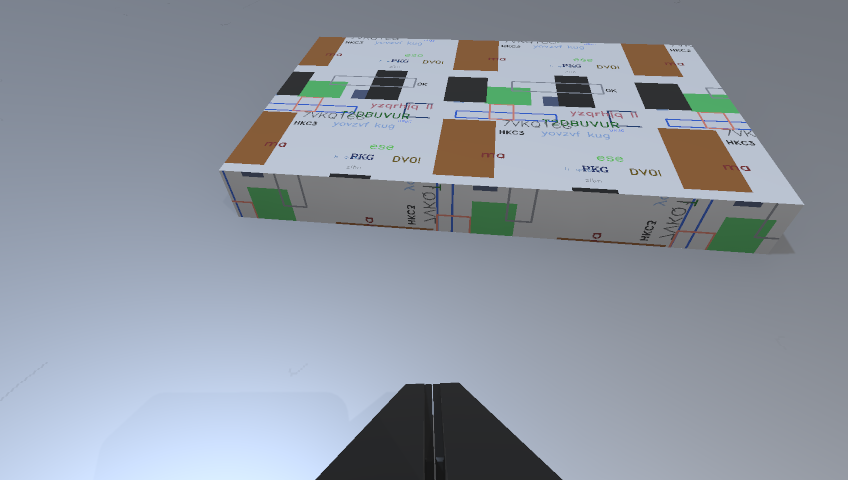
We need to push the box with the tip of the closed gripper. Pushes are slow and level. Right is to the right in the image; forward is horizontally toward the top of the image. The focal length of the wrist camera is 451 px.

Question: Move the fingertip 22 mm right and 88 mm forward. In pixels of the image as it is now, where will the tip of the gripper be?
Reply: (490, 172)

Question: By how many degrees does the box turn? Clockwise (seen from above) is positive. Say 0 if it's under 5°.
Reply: 0
